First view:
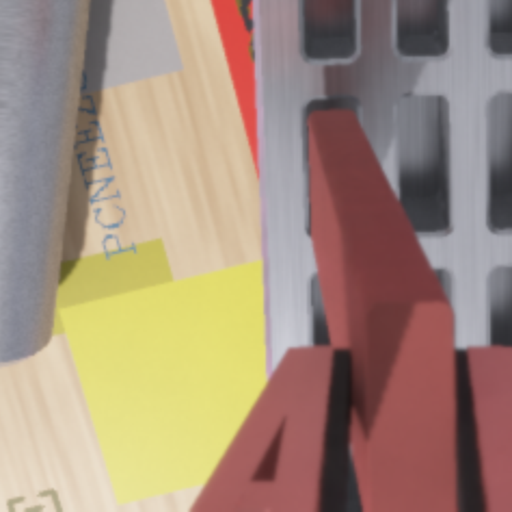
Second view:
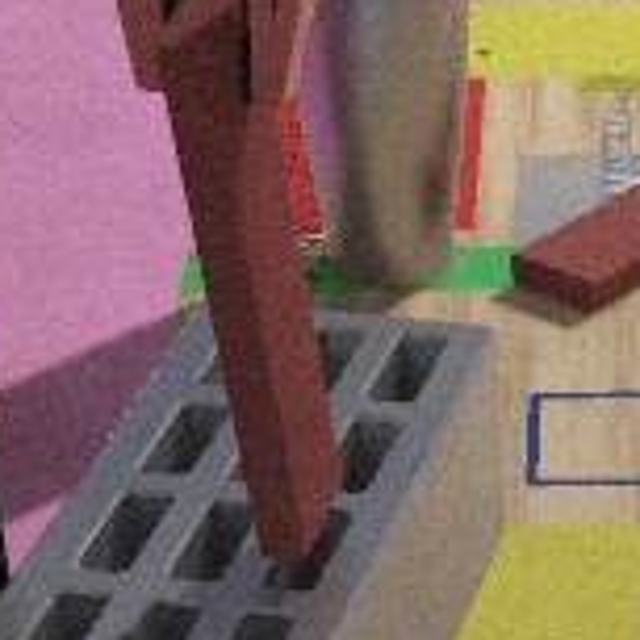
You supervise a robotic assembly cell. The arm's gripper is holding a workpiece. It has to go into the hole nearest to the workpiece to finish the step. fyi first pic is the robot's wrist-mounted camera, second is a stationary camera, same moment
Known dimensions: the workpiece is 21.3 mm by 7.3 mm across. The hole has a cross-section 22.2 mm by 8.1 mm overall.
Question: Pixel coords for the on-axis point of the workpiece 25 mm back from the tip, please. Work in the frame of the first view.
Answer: (348, 226)
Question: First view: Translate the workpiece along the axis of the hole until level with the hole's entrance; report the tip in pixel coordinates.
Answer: (333, 168)
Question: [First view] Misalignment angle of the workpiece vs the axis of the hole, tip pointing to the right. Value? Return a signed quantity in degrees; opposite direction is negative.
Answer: -4
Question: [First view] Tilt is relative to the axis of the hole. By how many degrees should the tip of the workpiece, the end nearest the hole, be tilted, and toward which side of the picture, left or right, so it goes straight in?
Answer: 4° to the right
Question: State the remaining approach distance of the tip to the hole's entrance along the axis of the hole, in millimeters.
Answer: 5.3 mm
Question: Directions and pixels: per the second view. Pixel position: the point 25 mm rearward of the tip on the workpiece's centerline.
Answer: (274, 376)
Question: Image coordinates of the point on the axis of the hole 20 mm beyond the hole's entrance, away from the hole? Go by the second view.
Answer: (294, 432)
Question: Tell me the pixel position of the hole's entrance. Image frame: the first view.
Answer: (333, 168)
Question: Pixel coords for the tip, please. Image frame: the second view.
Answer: (302, 518)
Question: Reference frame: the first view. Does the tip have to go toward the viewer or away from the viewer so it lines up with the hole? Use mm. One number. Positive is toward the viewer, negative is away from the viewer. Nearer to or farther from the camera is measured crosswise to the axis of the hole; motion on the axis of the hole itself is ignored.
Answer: 0.0
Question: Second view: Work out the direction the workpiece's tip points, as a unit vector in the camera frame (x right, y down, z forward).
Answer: [0.10, 0.77, 0.63]
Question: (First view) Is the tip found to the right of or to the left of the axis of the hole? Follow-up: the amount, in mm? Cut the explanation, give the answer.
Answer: 0.0 mm
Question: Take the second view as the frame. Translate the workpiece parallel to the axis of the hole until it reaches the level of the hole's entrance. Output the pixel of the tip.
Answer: (305, 548)
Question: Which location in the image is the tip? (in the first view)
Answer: (333, 179)
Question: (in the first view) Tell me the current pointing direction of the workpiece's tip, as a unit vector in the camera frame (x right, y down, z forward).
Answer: [-0.09, -0.08, 0.99]
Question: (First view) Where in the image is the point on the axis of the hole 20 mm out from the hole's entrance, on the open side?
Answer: (335, 212)
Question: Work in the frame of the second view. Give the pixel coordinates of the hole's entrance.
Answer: (305, 548)
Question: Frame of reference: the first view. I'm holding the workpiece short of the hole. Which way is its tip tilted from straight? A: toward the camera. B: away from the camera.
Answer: B
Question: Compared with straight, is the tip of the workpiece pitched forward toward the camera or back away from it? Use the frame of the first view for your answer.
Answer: The tip is pitched back away from the camera.
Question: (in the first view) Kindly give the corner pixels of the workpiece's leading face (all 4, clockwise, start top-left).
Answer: (307, 110), (356, 108), (359, 246), (311, 249)
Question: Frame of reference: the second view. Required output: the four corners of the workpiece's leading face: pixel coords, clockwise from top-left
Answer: (300, 476), (345, 478), (305, 561), (258, 559)
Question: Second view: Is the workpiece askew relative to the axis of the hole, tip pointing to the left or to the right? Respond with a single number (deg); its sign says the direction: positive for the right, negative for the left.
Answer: 5
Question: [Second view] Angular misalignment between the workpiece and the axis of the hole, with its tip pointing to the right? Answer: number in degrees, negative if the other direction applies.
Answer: 5
